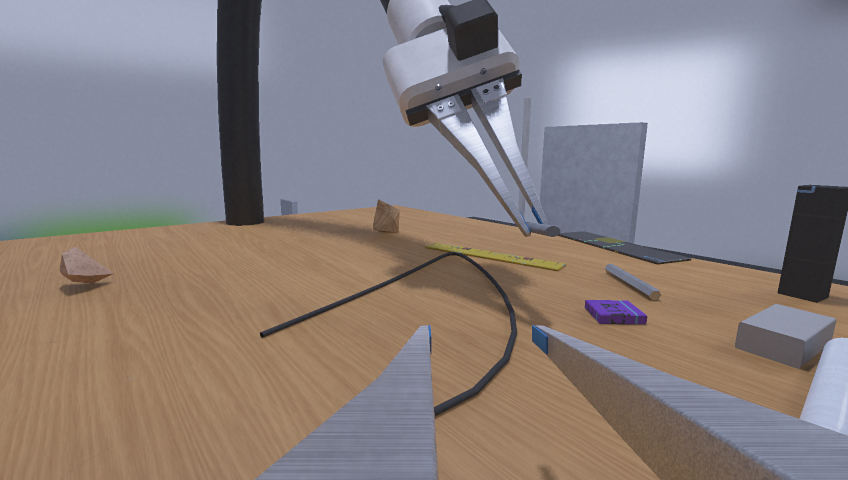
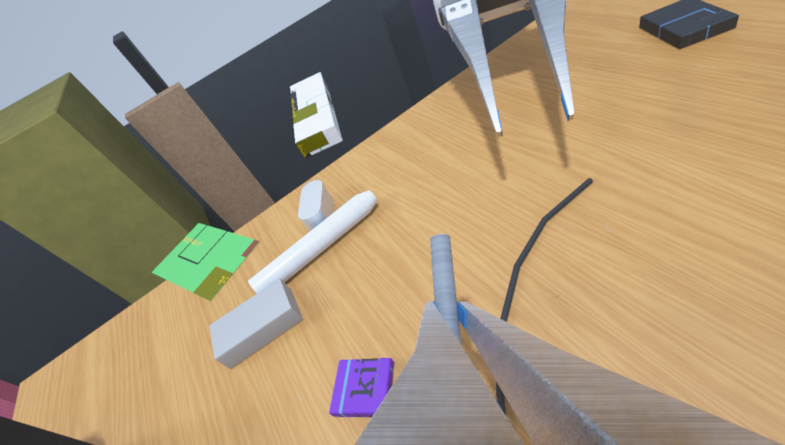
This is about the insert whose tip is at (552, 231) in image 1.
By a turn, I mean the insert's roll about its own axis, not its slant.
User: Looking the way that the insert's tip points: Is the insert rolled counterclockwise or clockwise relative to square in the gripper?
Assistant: counterclockwise
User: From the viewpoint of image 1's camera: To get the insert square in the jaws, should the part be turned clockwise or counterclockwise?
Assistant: counterclockwise
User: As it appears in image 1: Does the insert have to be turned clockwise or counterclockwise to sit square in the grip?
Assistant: counterclockwise
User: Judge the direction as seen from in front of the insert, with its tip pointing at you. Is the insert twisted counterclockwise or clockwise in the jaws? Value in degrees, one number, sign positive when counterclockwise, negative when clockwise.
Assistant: -17
